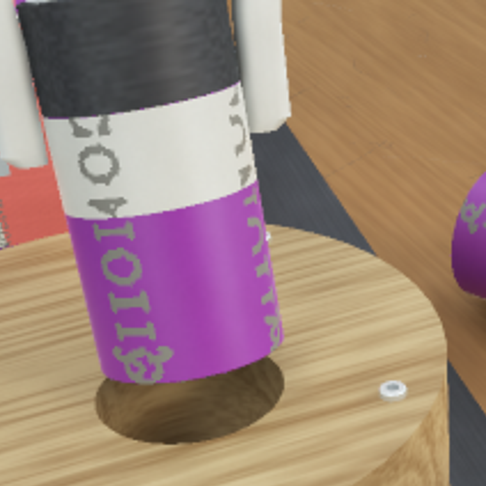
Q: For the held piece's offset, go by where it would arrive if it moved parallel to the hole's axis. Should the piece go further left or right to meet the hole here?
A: left
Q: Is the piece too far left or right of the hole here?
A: right
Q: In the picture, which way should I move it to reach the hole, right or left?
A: left
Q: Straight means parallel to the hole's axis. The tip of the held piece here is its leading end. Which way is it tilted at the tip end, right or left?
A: right
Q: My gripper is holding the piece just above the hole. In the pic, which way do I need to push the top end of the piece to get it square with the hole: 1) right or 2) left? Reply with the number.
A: 1
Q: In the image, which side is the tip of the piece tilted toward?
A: Right
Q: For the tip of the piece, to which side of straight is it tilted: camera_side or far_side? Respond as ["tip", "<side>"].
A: ["tip", "camera_side"]
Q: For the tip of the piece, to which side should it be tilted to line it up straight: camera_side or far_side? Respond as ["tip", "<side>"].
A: ["tip", "far_side"]
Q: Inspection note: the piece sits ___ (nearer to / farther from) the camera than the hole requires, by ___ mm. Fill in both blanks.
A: Farther from, 4 mm
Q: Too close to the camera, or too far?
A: Too far.
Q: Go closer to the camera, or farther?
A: Closer.
